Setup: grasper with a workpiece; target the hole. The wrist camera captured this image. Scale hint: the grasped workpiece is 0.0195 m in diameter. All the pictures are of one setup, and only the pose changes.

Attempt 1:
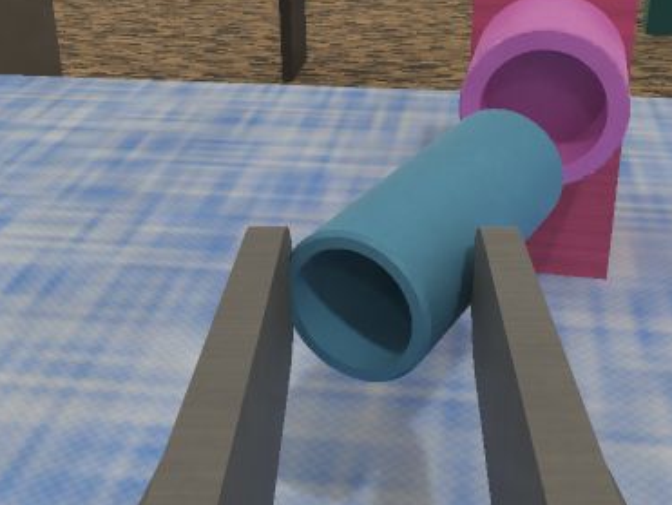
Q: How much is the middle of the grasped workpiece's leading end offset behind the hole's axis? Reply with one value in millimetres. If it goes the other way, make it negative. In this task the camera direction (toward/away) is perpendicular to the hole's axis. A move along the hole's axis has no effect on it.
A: 1
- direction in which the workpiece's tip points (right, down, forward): [0.49, -0.37, 0.79]

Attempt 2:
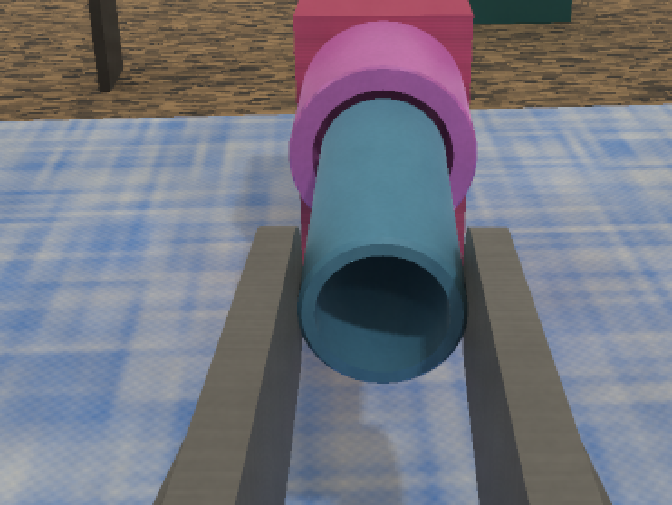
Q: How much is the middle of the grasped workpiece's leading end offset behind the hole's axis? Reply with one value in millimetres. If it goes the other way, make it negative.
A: 0
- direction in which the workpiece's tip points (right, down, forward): [0.03, -0.43, 0.90]
